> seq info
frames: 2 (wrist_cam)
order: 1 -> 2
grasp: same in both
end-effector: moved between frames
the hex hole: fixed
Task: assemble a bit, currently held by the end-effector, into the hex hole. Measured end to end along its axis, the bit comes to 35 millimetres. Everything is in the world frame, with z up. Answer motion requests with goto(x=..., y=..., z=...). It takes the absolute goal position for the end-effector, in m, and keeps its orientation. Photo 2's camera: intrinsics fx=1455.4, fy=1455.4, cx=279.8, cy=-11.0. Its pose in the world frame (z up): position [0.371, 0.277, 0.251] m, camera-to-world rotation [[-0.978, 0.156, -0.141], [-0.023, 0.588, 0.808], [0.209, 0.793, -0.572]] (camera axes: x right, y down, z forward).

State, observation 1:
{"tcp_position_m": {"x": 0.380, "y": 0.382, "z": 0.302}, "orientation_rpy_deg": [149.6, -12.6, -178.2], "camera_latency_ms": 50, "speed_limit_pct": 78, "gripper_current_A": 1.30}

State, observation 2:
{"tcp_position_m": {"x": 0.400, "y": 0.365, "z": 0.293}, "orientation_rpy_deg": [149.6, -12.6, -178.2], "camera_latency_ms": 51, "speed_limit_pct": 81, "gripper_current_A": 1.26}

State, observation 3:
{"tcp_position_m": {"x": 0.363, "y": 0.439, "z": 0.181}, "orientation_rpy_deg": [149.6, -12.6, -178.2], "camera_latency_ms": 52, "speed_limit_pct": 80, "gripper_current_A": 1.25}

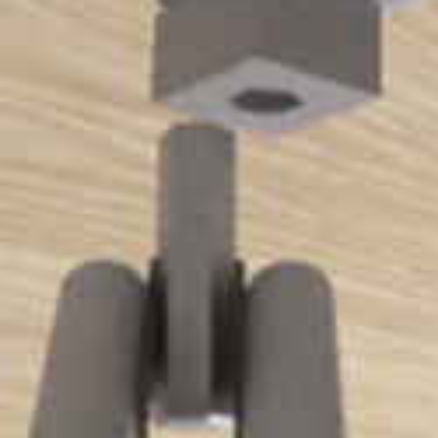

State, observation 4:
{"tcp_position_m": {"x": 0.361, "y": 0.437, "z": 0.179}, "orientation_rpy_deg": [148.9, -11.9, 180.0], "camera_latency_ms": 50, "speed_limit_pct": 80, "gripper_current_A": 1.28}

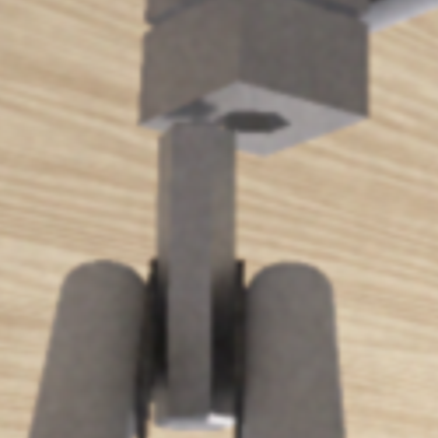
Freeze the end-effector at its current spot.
goto(x=0.361, y=0.437, z=0.179)
